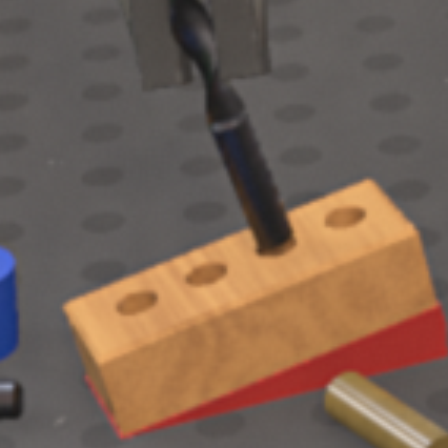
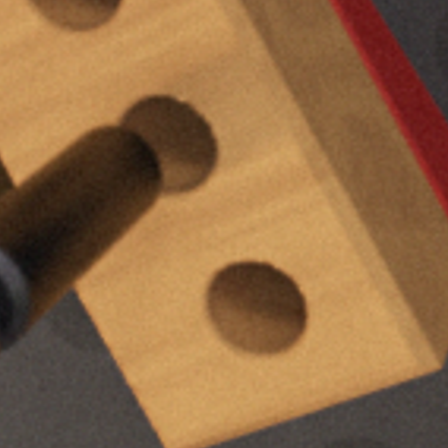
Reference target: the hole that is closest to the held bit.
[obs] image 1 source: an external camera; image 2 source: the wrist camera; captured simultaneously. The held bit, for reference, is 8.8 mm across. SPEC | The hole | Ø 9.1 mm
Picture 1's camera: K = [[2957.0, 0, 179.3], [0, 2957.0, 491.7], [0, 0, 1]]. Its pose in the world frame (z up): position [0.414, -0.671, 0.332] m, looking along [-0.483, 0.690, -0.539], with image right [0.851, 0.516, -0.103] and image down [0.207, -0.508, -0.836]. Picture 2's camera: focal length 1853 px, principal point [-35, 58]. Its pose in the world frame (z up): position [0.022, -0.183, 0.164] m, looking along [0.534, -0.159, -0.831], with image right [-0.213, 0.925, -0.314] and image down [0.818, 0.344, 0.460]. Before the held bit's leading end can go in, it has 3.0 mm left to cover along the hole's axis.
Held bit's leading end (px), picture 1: [276, 241]
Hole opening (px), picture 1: [276, 245]
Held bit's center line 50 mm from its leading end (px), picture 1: [197, 43]
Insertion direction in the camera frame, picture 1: [0.26, 0.78, 0.56]
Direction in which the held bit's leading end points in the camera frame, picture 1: [0.34, 0.78, 0.53]
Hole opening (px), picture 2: [165, 147]
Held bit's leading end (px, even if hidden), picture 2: [117, 171]
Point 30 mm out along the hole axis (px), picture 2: [36, 294]
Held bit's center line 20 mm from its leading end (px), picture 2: [31, 246]
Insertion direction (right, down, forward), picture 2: [0.40, -0.32, 0.86]
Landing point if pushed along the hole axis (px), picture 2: [128, 158]
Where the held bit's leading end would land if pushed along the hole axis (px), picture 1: [279, 252]
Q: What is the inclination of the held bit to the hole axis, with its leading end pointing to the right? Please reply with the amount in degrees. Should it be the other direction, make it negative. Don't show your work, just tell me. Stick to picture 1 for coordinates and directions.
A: 4.5
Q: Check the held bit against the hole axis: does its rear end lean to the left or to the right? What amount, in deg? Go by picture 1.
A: Left, 4.5 degrees
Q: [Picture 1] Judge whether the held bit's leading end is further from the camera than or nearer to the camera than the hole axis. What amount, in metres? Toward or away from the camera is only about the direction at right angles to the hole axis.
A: Nearer, 0.0037 m
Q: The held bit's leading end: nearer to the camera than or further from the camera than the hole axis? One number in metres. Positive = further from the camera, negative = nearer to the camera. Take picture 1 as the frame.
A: -0.0037
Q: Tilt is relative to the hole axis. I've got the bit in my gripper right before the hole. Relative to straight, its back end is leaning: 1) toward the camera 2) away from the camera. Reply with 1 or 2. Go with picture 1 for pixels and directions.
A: 2
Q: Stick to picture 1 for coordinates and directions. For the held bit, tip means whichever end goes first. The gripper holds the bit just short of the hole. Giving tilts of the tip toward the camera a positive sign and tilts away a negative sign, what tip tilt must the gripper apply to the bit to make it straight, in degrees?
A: -1.9°
